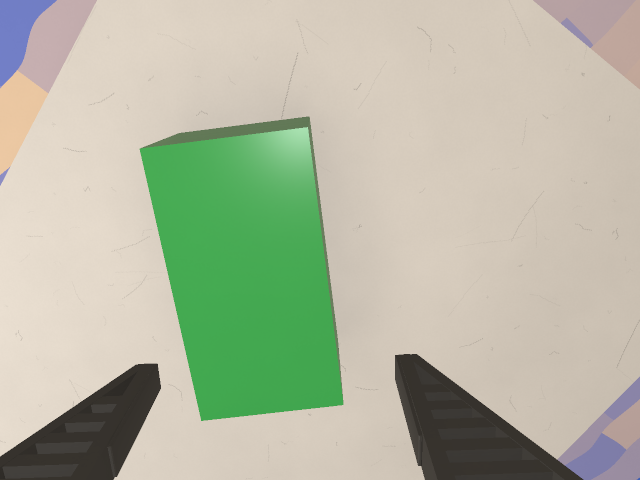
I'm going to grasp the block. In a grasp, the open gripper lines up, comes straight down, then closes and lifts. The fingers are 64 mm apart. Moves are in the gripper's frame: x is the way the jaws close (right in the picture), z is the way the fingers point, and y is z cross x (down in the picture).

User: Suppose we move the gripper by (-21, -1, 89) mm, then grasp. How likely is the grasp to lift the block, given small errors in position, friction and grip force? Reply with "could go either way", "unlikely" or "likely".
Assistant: unlikely

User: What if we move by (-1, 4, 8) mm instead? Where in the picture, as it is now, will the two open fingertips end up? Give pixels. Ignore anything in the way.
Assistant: (166, 373) and (387, 365)

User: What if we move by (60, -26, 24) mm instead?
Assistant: (370, 248) and (582, 240)

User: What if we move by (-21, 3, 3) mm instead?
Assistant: (89, 382) and (319, 373)
